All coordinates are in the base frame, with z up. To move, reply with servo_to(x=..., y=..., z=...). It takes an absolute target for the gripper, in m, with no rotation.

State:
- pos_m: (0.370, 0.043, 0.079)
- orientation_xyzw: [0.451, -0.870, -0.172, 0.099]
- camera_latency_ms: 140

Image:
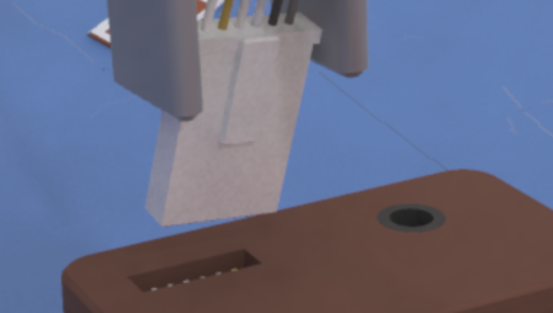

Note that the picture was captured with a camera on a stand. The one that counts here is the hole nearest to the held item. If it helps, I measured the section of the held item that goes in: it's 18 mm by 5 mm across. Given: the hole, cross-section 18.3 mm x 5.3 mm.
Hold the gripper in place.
servo_to(x=0.370, y=0.043, z=0.079)
